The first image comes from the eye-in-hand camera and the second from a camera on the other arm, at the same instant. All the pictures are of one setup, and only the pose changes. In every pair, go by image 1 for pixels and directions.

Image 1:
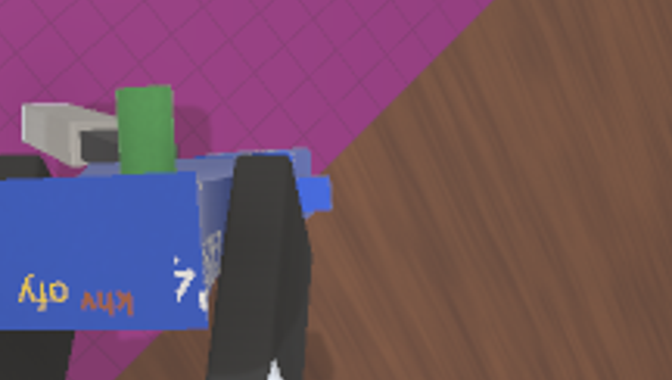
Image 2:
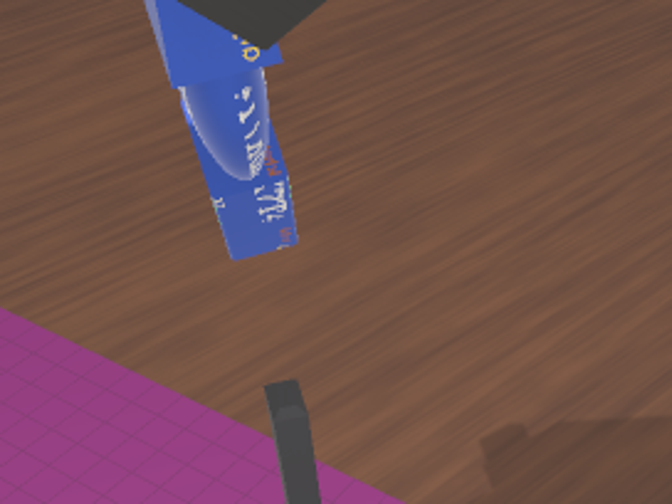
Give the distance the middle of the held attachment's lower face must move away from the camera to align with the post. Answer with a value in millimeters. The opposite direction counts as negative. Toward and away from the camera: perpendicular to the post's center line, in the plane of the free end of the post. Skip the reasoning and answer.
-10

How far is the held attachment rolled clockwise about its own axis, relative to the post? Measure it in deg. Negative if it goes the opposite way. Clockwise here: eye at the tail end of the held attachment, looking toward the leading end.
-3

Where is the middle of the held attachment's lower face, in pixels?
[266, 184]

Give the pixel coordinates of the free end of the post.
[155, 163]

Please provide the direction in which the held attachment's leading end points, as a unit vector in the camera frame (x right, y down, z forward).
[0.01, 0.05, 1.00]

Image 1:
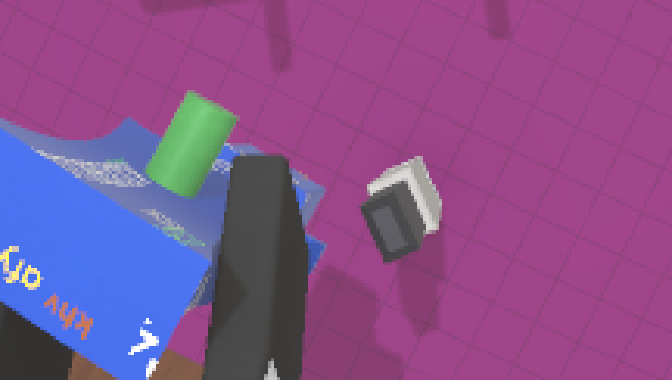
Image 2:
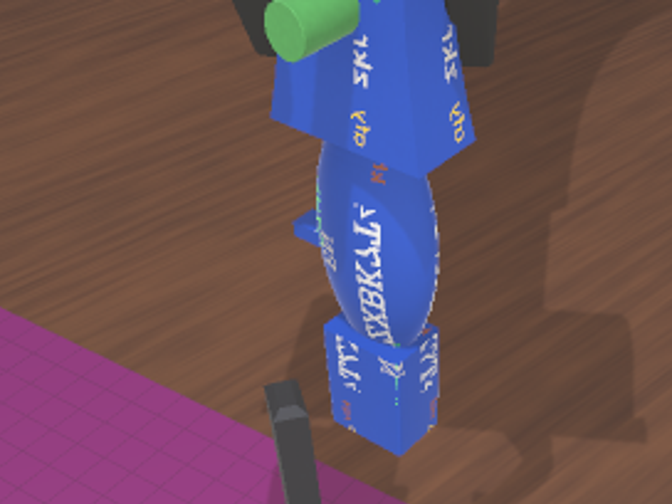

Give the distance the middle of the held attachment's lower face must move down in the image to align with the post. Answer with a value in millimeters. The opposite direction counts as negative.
6

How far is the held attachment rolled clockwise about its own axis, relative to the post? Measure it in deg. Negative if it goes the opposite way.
-37

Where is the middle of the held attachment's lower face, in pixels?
[270, 195]

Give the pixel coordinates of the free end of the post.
[388, 229]

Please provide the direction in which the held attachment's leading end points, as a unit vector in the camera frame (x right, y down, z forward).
[0.03, 0.08, 1.00]

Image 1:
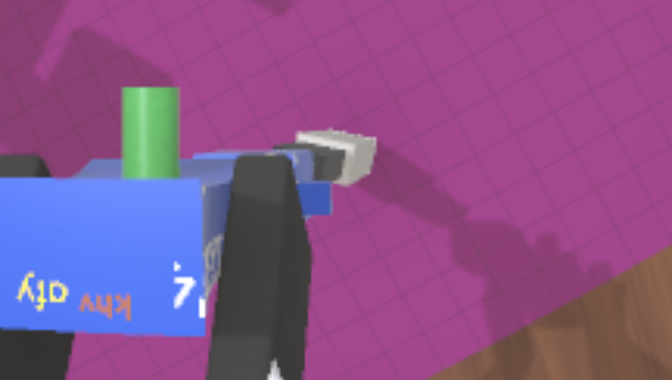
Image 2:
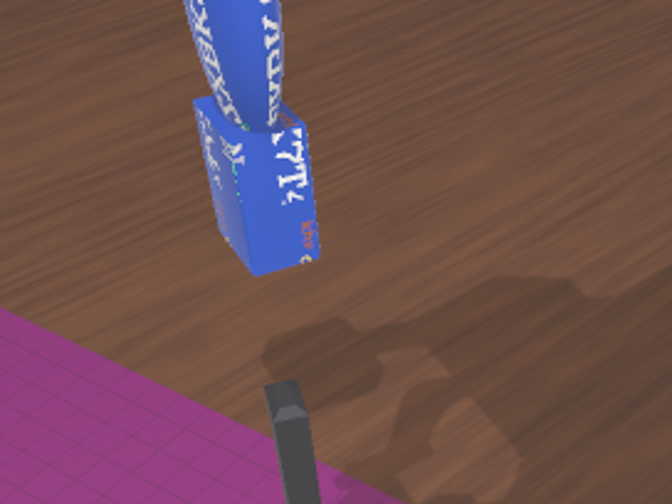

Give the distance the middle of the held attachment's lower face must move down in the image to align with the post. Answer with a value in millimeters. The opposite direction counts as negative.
-2

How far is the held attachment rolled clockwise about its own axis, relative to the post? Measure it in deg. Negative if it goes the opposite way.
-12

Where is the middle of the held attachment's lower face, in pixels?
[267, 184]

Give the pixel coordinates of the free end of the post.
[295, 167]

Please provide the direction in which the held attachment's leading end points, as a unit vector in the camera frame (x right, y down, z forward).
[0.01, 0.05, 1.00]

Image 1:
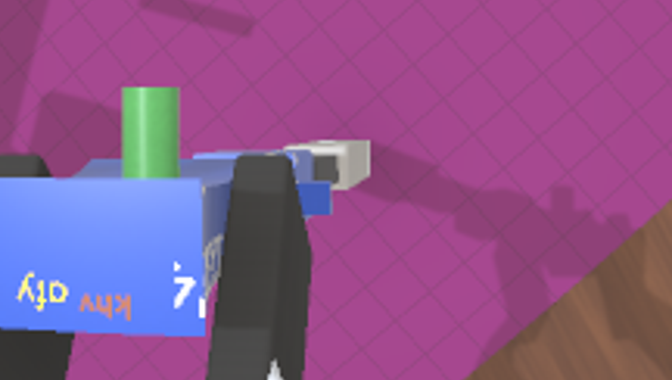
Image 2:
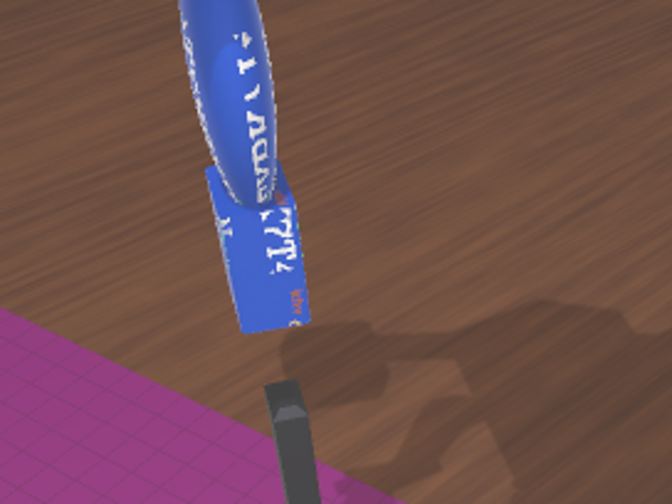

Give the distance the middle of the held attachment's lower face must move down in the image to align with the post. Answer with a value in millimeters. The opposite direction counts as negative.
0

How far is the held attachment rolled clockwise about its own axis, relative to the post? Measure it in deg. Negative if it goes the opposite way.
0

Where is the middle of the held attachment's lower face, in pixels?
[267, 184]

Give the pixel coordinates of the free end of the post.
[285, 177]

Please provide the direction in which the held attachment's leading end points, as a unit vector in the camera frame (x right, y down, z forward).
[0.01, 0.05, 1.00]

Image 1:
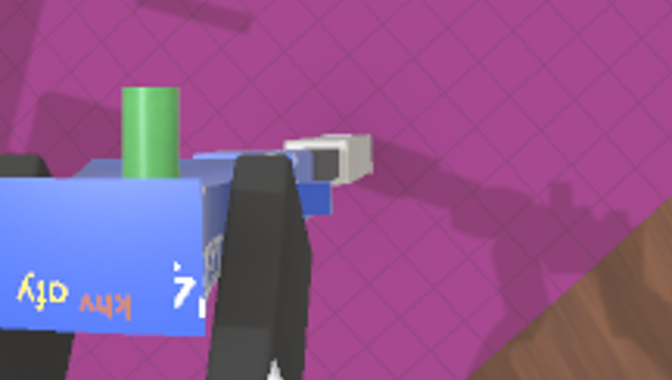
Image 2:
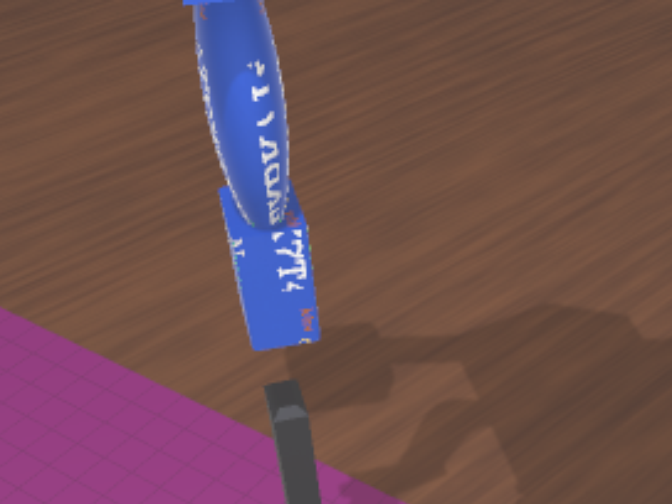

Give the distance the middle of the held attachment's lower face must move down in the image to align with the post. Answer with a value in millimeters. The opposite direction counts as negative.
-1

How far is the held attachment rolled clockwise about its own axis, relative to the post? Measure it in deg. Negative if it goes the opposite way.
1

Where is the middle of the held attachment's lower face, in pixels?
[267, 184]

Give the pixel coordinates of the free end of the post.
[286, 171]

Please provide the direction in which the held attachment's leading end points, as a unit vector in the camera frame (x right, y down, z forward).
[0.01, 0.05, 1.00]
